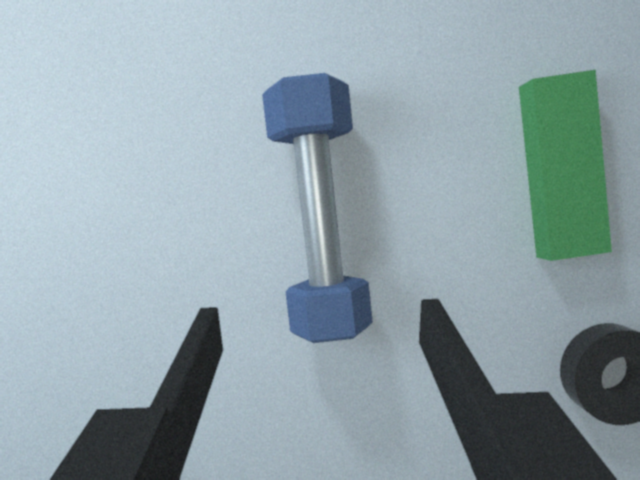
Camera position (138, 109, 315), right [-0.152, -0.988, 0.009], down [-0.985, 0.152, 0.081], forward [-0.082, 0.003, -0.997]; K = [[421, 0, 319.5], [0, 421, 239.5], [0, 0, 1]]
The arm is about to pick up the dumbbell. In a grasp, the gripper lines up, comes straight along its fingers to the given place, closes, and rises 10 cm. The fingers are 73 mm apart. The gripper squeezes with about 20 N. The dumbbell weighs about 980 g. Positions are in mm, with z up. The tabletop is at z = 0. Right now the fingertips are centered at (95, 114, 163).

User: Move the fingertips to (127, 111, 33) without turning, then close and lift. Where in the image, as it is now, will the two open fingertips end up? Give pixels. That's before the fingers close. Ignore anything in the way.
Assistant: (261, 224) and (370, 220)

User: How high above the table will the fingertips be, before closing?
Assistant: 33 mm

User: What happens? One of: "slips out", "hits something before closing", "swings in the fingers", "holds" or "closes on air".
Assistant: slips out
